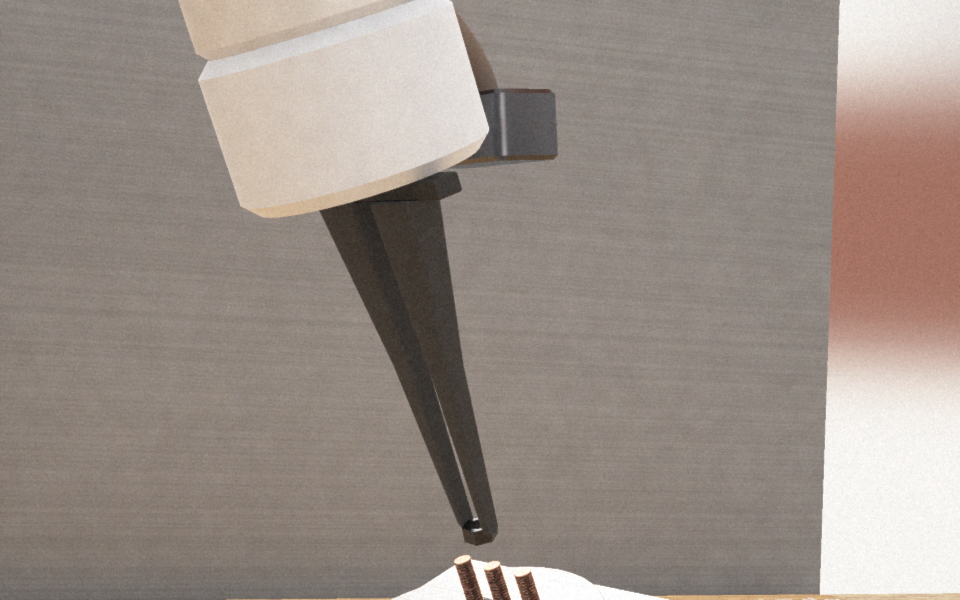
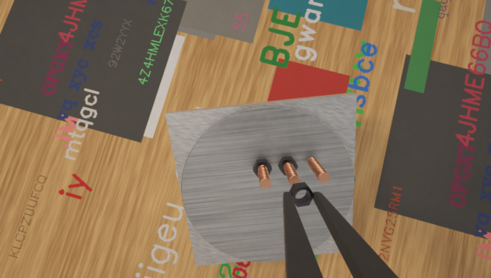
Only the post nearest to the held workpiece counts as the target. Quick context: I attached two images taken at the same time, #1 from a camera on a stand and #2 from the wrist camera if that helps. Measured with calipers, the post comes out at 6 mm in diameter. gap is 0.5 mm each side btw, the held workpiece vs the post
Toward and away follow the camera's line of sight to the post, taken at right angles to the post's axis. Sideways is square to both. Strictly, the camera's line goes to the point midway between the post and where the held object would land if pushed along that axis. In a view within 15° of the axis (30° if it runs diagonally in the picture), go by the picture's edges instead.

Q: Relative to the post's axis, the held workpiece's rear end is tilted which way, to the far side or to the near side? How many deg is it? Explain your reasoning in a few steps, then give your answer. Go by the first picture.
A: Leading end at (481, 538)
10 mm back along its center line: (475, 510)
If it were straight, that would be at (472, 510)
The difference has a component of 0.7 px to the near side
At about 1.13 px/mm, that's 0.7 / 1.13 = 0.6 mm
Its rear end leans asin(0.6 / 10) = 3° that way, so its leading end points to the far side
So: 3° to the near side

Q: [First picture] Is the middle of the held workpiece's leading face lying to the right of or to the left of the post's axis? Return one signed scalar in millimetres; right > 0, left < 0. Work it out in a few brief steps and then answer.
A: Leading end at (481, 538), post at (491, 565)
Gap along the axis ≈ 10.0 mm
Pushed straight on, it lands at (490, 566)
Its miss has a component of 1.5 px left
Scale that way ≈ 3.12 px/mm
Offset = 1.5 / 3.12 = 0.5 mm
So: -0.5

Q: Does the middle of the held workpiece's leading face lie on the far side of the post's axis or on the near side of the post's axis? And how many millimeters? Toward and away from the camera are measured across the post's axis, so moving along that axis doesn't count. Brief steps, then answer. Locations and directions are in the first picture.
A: The first picture: leading end at (481, 538), post at (491, 565)
The second picture: leading end at (299, 191), post at (294, 180)
Let g be the gap along the axis, d the offset away from the first picture's camera, and s the offset to the right in the first picture
s ≈ -0.5 mm
In the first picture it looks 9.1 mm out along the axis: 0.92 g + 0.39 d = 9.1
In the second picture it looks 5.4 mm out along the axis: 0.49 g - 0.71 d - 0.51 s = 5.4
Solving: g = 10.0 mm, d = -0.3 mm
So: 0.3 mm to the near side

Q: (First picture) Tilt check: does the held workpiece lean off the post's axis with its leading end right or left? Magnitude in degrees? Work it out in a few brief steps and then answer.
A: Leading end at (481, 538)
10 mm back along its center line: (475, 510)
If it were straight, that would be at (472, 510)
The difference has a component of 3.1 px right
At about 3.15 px/mm, that's 3.1 / 3.15 = 1.0 mm
Its rear end leans asin(1.0 / 10) = 6° that way, so its leading end points left
So: 6° left

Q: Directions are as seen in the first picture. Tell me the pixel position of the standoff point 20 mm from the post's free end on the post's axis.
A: (473, 509)

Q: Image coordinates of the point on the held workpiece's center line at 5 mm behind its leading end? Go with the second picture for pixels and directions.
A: (302, 196)

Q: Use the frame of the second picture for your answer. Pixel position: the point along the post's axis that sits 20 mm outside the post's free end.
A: (304, 202)

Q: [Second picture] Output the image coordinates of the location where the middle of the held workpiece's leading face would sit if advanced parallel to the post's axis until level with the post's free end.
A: (294, 181)

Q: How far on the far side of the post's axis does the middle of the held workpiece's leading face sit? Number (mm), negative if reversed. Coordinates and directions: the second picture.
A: 0.6
